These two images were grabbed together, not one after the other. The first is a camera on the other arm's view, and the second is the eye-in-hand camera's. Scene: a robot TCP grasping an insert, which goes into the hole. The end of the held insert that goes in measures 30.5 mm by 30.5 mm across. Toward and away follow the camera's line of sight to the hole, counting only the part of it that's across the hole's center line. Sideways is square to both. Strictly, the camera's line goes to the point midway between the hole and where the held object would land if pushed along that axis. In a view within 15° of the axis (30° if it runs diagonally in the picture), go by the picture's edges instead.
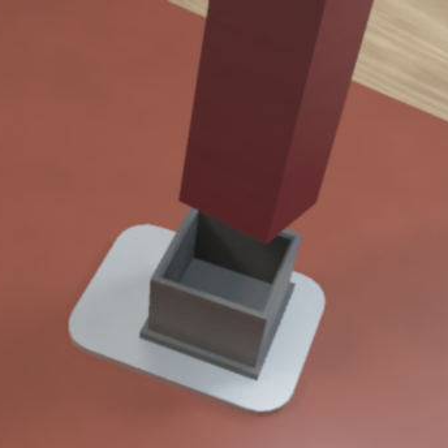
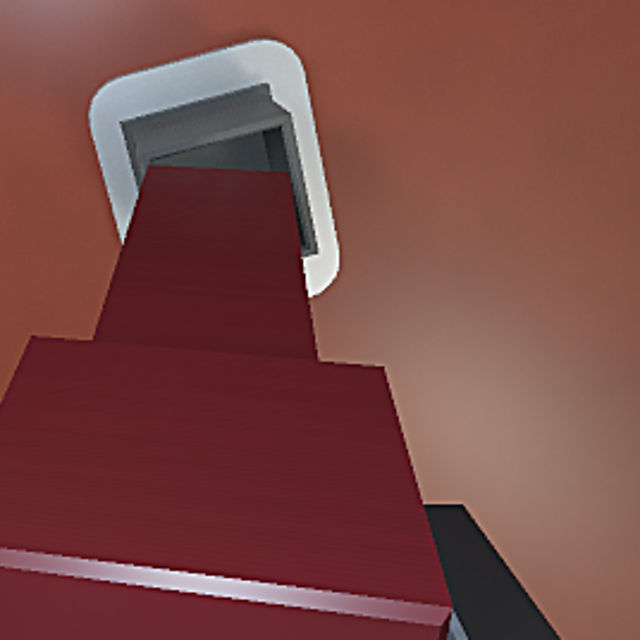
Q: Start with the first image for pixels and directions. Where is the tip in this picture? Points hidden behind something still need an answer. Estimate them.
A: (248, 201)
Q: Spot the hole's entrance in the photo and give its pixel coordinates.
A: (228, 256)
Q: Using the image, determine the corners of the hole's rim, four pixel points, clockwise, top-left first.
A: (198, 207), (292, 237), (261, 310), (161, 275)
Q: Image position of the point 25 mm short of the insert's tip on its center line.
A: (265, 126)
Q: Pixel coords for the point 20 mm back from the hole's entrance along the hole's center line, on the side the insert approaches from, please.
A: (236, 211)
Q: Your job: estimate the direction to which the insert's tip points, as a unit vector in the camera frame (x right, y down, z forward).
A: [-0.10, 0.76, 0.64]
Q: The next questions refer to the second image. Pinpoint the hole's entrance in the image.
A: (231, 205)
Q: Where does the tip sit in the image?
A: (214, 231)
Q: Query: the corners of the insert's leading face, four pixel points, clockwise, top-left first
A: (147, 164), (289, 172), (278, 296), (145, 286)
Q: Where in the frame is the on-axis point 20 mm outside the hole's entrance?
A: (250, 233)
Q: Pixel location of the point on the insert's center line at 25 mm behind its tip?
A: (210, 283)
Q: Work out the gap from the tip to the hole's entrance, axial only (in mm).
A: 18
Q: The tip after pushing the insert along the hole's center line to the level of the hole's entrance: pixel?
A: (200, 206)
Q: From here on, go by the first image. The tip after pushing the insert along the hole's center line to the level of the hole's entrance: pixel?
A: (241, 241)
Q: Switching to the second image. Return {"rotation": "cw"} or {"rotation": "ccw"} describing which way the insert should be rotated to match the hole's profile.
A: {"rotation": "ccw"}
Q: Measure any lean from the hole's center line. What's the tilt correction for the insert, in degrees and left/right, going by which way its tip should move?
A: 13° left
